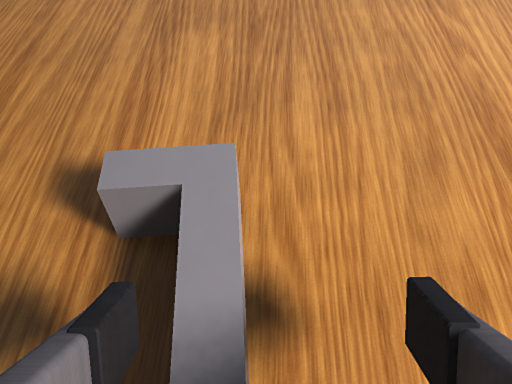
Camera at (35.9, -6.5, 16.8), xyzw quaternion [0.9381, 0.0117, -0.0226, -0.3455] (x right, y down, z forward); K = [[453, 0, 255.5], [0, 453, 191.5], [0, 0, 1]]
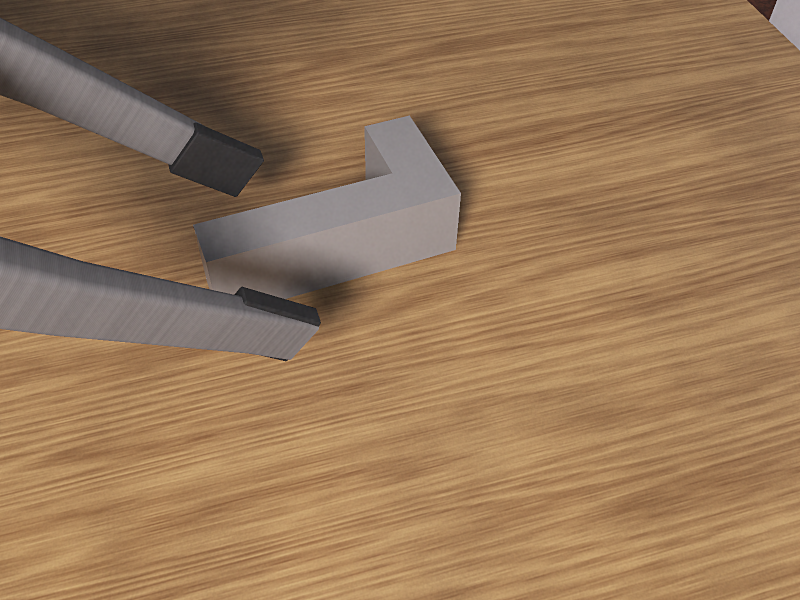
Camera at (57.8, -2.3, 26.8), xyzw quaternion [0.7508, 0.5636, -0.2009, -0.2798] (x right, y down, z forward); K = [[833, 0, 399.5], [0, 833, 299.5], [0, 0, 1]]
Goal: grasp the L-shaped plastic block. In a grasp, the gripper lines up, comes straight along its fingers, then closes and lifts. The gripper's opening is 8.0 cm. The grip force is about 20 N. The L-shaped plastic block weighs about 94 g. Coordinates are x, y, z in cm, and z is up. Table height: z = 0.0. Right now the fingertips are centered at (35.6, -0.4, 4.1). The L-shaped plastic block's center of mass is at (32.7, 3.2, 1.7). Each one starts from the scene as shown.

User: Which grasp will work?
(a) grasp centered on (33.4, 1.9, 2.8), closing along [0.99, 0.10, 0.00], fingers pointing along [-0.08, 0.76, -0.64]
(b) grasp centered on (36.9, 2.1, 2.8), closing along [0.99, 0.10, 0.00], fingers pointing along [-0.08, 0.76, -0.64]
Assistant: (a)

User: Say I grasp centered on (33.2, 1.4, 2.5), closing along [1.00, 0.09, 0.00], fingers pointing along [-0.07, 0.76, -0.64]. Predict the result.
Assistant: It's held firmly, and lifts cleanly.

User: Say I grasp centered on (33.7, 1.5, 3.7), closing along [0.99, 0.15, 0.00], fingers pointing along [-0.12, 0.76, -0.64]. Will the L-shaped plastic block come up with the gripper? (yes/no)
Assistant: yes

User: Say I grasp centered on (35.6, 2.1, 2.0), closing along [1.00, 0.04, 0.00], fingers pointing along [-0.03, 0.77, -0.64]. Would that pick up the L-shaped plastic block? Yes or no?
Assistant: Yes

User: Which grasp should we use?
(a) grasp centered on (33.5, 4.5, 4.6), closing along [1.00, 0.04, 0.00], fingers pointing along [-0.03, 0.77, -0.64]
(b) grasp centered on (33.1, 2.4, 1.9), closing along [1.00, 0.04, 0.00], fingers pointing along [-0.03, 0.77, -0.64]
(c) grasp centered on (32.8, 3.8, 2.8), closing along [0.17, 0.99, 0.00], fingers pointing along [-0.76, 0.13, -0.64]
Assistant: (b)

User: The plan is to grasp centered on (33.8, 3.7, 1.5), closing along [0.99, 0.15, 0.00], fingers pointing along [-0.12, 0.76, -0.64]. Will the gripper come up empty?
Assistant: No
